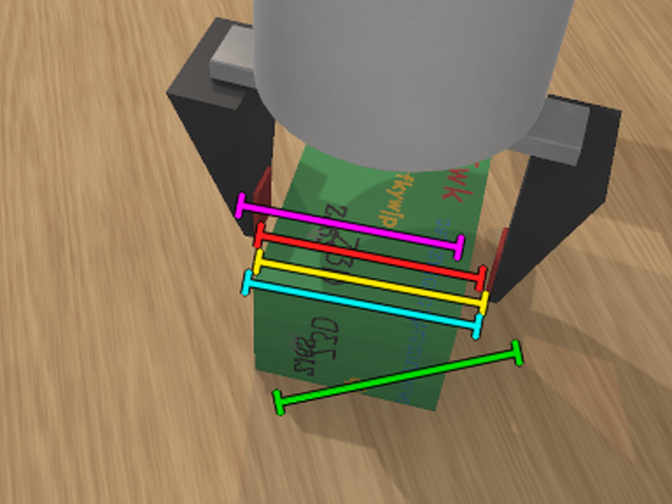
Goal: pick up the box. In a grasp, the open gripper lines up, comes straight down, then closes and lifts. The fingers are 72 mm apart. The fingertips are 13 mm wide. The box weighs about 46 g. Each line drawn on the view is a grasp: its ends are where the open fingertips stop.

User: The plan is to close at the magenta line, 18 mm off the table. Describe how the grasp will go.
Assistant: A finger hits the box on the way in.
